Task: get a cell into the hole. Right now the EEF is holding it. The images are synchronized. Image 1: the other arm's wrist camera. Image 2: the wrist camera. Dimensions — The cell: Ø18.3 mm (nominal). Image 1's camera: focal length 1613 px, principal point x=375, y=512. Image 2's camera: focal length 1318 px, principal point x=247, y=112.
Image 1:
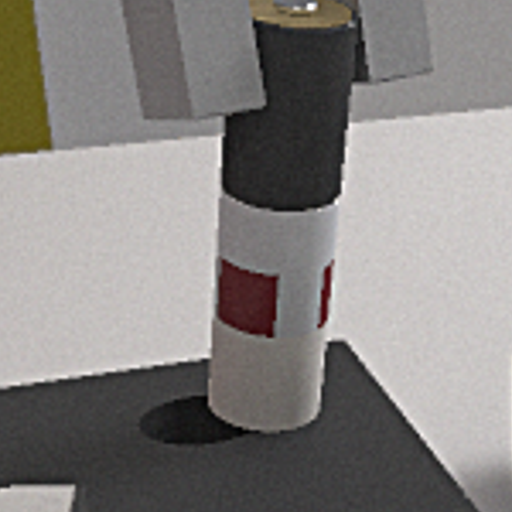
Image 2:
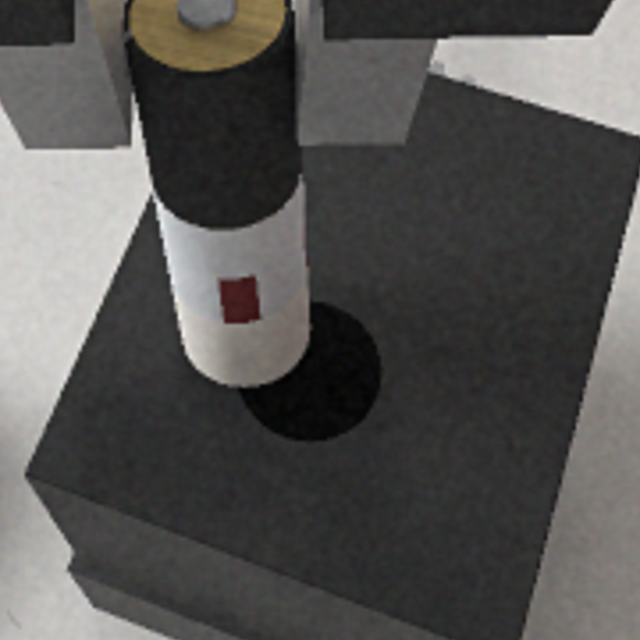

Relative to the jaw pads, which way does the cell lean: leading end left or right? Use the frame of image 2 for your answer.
right
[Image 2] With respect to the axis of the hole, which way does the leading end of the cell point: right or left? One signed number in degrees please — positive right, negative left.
3
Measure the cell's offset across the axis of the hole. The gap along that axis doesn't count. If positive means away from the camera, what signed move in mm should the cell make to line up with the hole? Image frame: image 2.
-5.0 mm
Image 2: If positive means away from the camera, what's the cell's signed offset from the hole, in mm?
+5.0 mm
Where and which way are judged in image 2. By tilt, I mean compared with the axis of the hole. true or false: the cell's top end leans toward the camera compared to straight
false
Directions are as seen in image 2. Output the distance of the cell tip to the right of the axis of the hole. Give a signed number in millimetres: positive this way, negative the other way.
-9.0
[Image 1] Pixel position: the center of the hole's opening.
x=202, y=419
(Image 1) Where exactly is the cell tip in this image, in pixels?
x=263, y=404
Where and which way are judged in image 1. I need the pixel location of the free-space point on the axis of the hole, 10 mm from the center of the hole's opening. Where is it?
x=196, y=362
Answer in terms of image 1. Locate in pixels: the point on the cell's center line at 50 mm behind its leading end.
x=286, y=110
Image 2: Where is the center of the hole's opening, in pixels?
x=308, y=369
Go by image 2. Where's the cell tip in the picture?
x=246, y=330
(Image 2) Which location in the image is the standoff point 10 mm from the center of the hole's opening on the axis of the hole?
x=310, y=346
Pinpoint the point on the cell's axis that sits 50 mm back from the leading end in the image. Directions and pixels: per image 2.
x=218, y=104
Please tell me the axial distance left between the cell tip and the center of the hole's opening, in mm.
1.7 mm
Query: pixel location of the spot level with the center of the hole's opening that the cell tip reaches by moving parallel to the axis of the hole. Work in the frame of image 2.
x=246, y=334
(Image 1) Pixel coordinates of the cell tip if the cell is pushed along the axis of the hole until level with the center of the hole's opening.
x=264, y=414
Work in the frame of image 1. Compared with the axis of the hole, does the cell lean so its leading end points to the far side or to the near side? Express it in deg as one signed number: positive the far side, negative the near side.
8
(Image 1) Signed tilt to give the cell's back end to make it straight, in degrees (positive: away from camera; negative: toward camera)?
+8°
